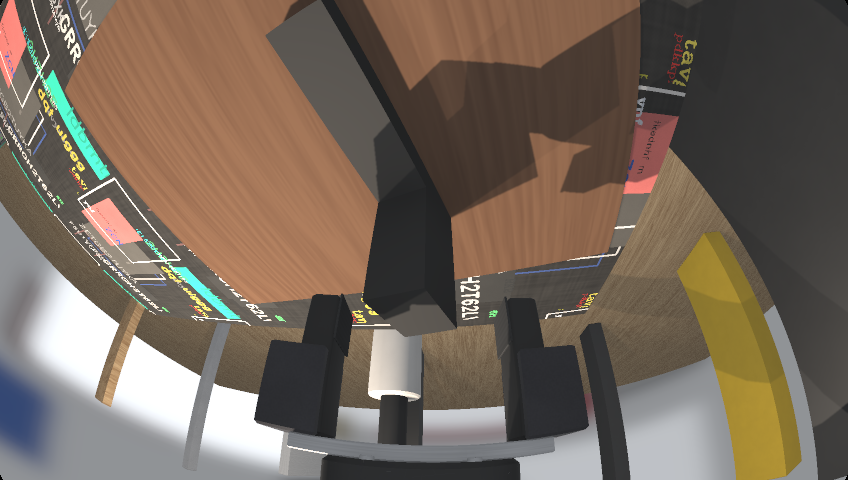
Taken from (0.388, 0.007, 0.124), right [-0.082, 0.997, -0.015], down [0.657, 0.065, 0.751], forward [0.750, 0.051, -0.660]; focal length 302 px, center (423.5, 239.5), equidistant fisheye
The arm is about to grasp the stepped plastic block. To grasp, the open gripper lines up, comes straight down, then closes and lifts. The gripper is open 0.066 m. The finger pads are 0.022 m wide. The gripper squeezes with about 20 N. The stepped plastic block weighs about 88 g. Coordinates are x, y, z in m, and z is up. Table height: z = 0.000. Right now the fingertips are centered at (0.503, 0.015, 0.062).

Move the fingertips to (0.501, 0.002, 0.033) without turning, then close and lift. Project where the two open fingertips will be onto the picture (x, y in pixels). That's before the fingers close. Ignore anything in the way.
(331, 249) and (465, 252)

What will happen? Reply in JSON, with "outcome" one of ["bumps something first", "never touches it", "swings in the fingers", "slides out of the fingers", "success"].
{"outcome": "success"}
